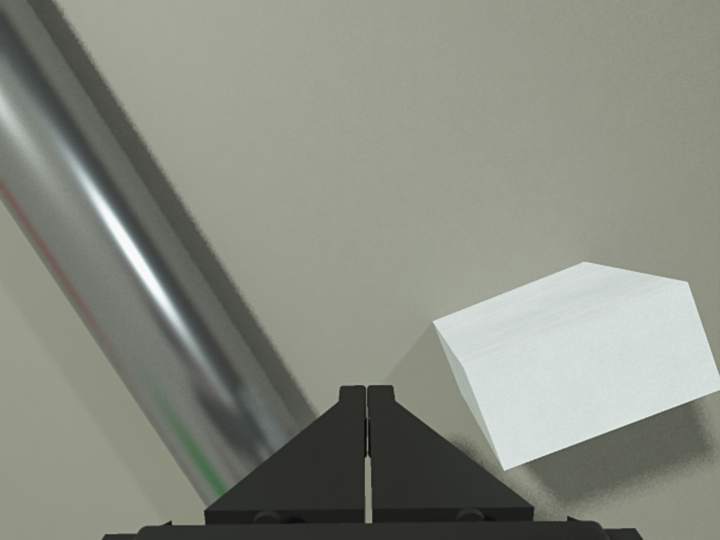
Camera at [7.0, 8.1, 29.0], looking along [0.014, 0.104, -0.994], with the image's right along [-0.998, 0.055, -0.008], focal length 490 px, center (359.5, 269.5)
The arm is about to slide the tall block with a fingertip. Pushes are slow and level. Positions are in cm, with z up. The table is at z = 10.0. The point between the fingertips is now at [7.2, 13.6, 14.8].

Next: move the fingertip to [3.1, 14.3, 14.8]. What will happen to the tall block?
It slides, and turns counterclockwise by about 15° (seen from above).

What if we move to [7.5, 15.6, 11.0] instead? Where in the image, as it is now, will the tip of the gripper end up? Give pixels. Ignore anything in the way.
[361, 416]

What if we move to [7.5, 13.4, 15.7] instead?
[357, 406]
